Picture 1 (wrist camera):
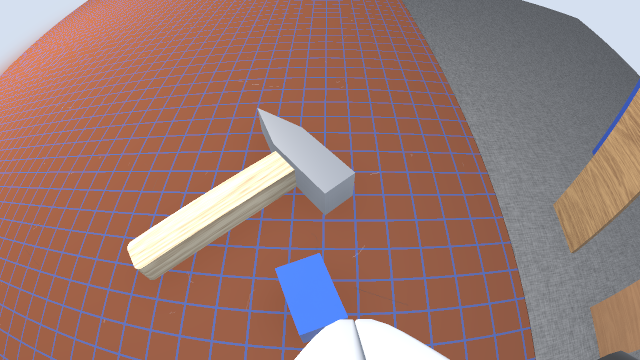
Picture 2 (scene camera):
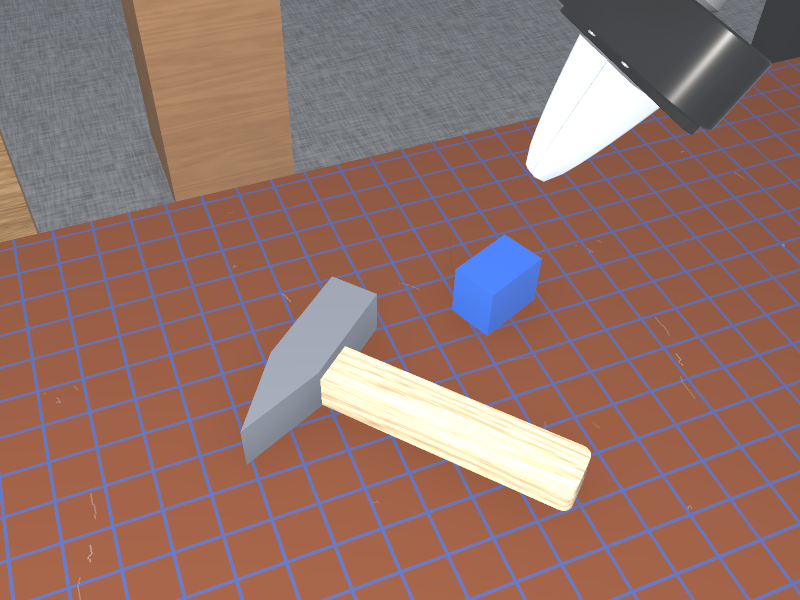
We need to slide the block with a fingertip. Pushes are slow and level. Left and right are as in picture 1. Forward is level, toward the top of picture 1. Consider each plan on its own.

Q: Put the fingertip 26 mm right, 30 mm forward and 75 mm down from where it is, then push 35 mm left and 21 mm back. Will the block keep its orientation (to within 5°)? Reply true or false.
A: false

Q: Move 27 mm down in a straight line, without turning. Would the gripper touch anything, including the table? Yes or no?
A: No

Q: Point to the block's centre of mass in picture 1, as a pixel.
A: [311, 300]

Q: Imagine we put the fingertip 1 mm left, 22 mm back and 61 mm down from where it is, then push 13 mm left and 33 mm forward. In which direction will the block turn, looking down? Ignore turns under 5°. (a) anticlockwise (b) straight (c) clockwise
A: b

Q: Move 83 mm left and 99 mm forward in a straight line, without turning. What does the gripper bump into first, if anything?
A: Nothing

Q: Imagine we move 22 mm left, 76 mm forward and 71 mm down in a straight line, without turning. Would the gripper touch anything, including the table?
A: Yes

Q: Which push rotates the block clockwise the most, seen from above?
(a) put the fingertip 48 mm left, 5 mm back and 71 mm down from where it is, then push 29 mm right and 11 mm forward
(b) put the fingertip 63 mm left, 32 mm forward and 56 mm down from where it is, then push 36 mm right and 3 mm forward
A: (b)

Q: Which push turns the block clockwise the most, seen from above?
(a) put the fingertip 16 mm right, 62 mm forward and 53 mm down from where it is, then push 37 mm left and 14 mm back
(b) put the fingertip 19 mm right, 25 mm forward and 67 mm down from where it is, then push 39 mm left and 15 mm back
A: (b)

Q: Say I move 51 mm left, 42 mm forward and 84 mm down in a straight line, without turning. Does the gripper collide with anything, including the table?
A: Yes
